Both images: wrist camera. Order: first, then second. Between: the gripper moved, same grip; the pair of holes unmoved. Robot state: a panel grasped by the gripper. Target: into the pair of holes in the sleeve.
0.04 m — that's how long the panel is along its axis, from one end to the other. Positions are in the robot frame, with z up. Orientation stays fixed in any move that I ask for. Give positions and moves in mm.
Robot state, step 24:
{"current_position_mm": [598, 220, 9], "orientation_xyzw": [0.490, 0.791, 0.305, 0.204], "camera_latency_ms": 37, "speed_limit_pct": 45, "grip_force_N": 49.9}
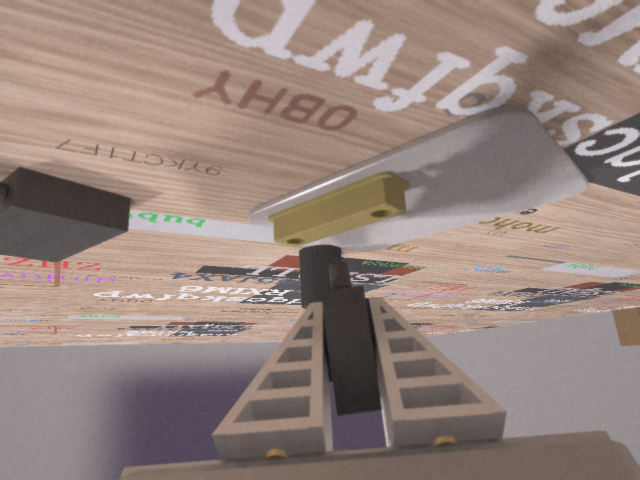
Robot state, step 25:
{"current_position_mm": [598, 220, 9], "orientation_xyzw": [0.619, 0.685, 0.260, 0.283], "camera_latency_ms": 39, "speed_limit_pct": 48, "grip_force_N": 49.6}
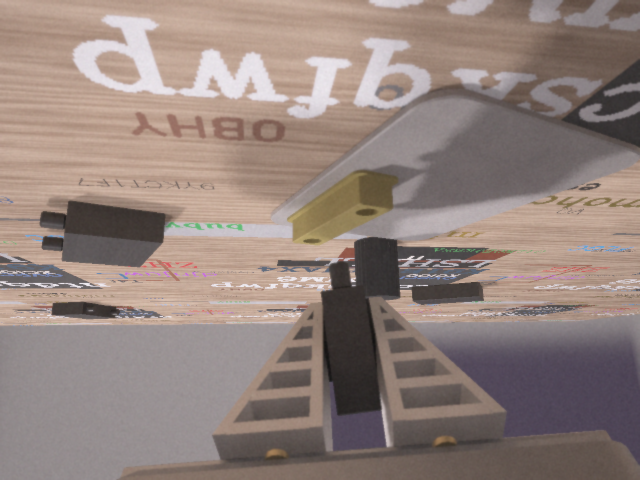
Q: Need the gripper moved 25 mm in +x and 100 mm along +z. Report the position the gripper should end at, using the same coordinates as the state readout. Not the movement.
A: [623, 220, 109]
